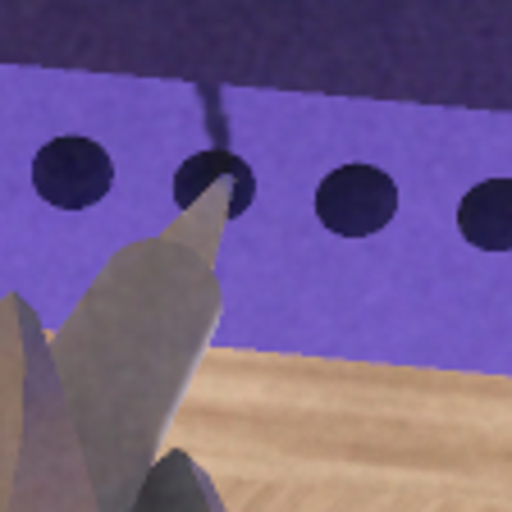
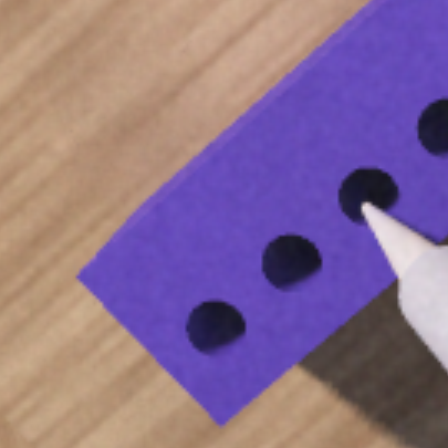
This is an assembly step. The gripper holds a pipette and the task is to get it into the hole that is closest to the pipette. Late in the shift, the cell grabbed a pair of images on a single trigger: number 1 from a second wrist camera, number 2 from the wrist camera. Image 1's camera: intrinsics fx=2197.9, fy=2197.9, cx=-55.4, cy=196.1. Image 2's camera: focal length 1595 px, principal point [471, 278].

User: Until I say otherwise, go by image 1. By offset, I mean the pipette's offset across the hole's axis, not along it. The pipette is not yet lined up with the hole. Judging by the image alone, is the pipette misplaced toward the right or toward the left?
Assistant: Toward the right
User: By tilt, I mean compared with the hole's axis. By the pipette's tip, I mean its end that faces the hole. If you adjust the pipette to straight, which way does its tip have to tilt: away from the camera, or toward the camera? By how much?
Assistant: Toward the camera, 12 degrees
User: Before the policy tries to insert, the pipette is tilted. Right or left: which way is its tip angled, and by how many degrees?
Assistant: Right, 9 degrees
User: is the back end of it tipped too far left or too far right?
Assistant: left
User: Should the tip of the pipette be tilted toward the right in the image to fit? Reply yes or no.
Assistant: no
